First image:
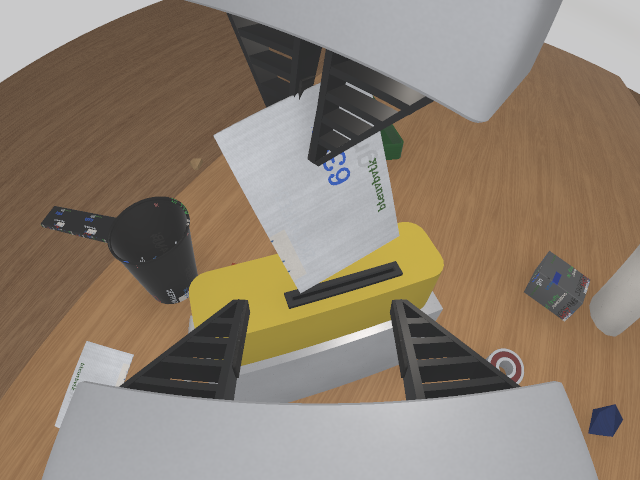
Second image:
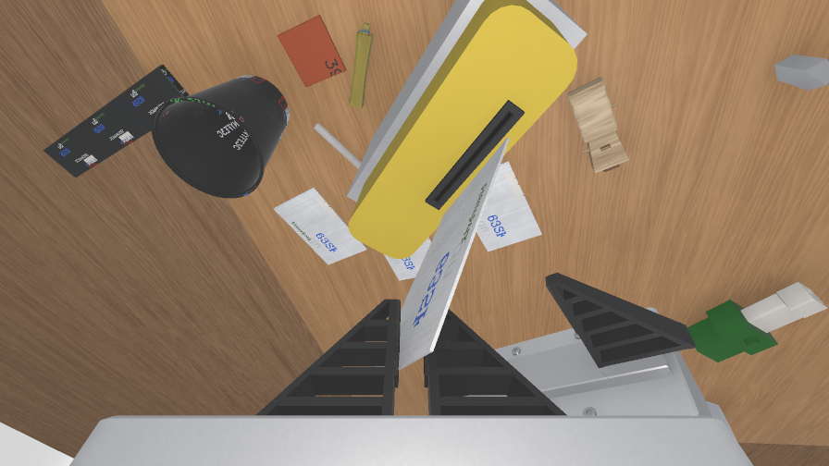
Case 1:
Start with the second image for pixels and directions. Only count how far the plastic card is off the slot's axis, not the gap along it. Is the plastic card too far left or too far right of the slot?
right
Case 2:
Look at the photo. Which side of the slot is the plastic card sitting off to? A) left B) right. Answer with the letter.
B
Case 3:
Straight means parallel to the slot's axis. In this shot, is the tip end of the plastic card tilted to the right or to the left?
It's tilted to the right.
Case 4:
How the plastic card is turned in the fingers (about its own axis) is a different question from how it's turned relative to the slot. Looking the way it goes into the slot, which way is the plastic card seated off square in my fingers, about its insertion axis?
Clockwise
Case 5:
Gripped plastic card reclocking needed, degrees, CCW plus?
+23°
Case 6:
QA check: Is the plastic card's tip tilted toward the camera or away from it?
The tip is tilted 8° toward the camera.
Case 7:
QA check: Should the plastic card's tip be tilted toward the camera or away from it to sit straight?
The tip should be tilted 8° away from the camera.
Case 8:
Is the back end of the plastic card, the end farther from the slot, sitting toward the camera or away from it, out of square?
Away from it
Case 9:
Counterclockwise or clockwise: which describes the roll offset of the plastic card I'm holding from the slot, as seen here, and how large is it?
Counterclockwise, 7°.
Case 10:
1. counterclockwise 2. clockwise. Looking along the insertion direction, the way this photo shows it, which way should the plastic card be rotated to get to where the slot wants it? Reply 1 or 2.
2
